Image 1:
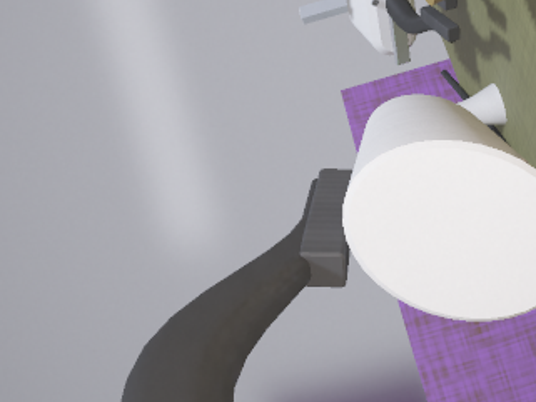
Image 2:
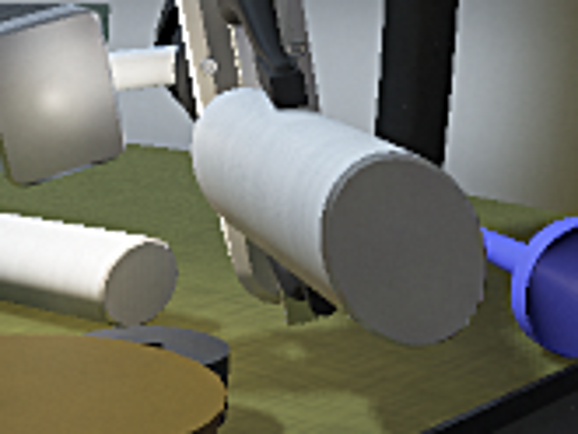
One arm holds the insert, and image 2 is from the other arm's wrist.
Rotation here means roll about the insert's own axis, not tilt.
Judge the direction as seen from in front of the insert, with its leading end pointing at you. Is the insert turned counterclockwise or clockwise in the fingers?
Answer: Counterclockwise

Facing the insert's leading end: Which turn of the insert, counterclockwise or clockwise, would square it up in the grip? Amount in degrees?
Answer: 22° clockwise

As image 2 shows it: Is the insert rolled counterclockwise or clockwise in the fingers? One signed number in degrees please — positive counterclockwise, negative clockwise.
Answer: 22

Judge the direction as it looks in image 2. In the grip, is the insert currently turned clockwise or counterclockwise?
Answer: Counterclockwise
